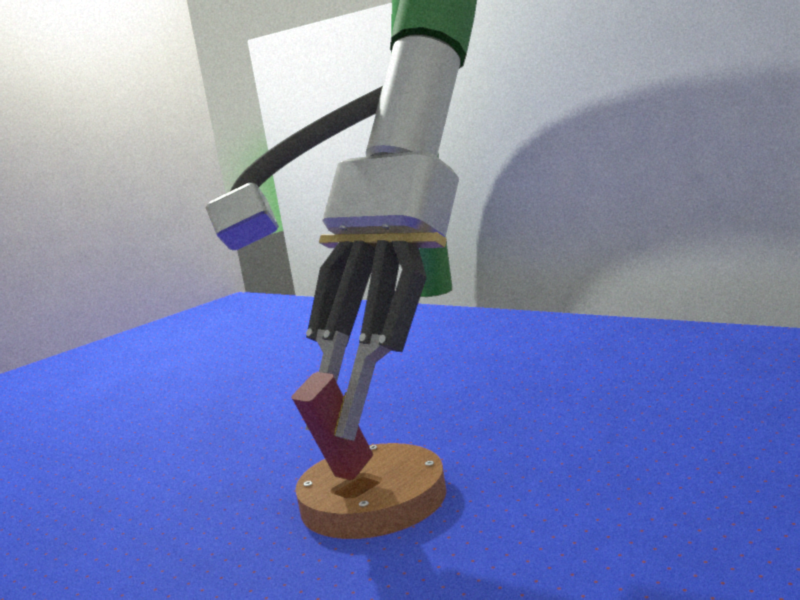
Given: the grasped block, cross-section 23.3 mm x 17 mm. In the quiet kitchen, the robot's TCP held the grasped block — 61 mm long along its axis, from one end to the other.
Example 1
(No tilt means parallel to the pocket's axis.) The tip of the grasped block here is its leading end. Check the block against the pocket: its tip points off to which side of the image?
Right

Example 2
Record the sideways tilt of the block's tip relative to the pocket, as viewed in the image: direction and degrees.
Right, 14.3°

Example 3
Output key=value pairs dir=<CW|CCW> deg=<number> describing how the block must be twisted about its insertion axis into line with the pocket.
dir=CW deg=4.8

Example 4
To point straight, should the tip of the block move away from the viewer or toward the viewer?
toward

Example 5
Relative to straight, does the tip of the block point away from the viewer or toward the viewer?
away

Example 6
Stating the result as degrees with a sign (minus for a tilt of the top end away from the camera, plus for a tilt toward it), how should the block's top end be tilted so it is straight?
-13.5°
